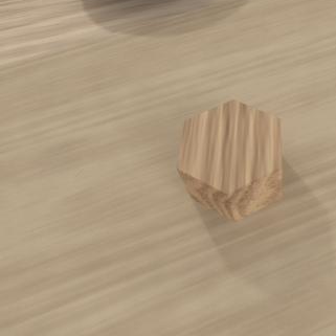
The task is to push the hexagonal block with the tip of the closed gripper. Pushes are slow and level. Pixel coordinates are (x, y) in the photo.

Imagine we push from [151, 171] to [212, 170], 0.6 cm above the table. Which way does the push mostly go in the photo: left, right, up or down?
right

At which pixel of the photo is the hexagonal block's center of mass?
[234, 160]

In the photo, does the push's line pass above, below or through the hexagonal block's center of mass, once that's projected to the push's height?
Through it

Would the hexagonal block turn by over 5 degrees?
No
